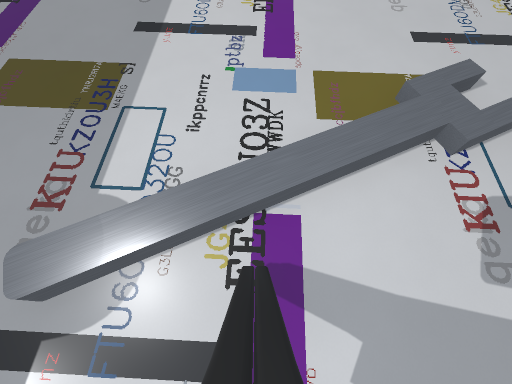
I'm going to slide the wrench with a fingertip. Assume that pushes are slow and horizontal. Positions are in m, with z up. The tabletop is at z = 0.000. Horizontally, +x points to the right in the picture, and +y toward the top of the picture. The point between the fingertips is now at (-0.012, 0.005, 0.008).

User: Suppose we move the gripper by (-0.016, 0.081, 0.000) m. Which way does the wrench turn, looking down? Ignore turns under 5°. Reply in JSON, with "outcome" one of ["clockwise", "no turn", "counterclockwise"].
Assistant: {"outcome": "clockwise"}

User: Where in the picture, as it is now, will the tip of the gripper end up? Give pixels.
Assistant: (227, 133)

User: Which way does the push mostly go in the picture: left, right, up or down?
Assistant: up
